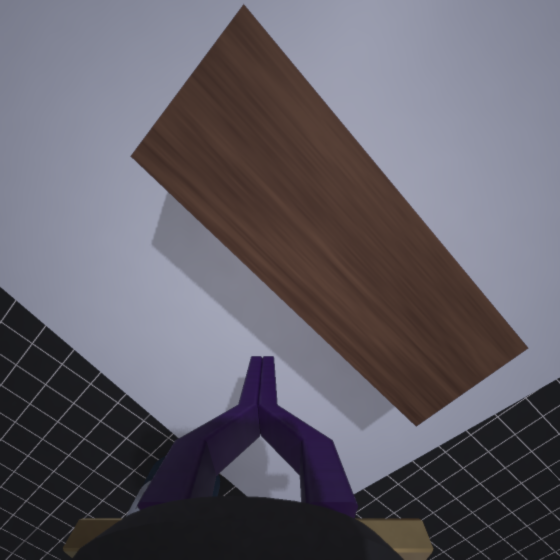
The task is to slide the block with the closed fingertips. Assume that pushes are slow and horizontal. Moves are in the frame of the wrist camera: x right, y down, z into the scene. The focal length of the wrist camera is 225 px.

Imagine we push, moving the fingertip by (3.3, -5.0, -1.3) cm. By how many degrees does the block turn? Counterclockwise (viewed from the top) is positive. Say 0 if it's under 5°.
0
